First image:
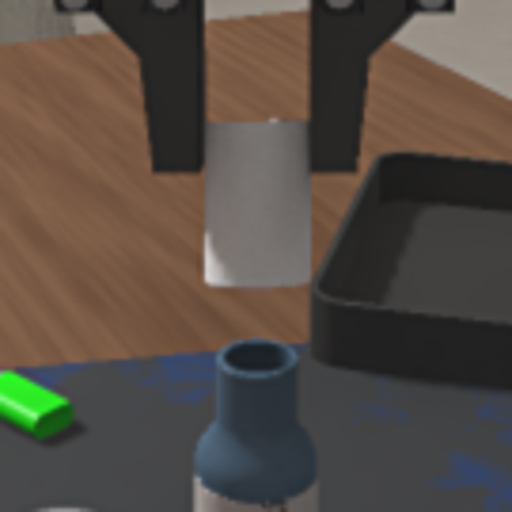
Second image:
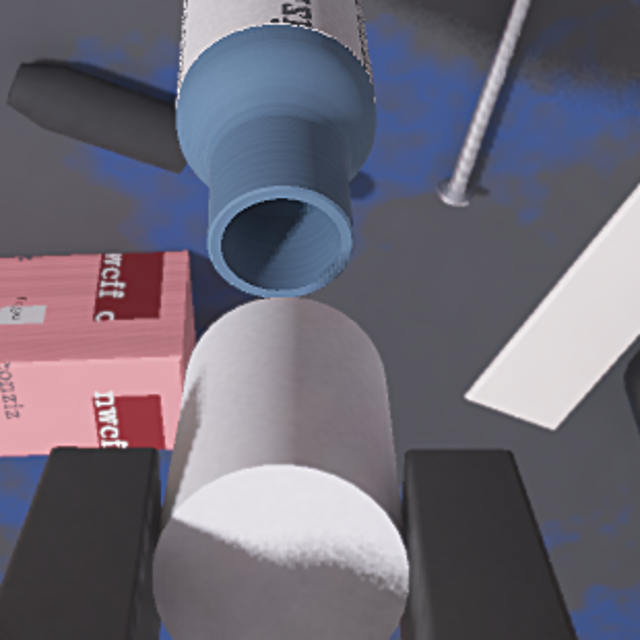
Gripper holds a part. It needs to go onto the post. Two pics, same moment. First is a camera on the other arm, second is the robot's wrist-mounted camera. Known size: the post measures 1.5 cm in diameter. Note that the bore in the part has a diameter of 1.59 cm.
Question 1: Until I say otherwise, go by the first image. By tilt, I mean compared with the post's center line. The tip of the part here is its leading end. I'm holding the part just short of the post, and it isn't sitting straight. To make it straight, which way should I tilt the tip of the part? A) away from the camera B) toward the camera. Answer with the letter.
A
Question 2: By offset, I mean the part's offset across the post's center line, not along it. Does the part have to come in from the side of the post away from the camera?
No
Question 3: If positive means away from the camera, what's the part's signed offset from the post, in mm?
-3.0 mm
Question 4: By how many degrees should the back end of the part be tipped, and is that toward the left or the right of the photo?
2°, toward the right.
